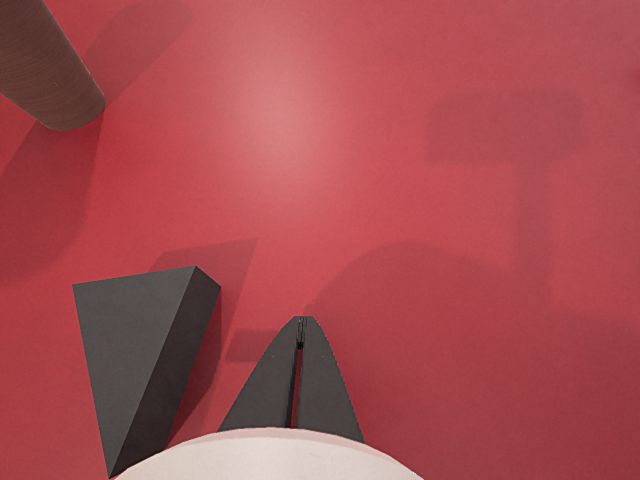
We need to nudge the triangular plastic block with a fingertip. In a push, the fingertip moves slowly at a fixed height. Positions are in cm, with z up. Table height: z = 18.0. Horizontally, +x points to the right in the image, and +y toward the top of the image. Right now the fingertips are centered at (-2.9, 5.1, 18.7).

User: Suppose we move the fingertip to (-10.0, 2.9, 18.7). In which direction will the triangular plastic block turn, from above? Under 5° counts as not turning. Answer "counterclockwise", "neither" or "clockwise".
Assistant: clockwise
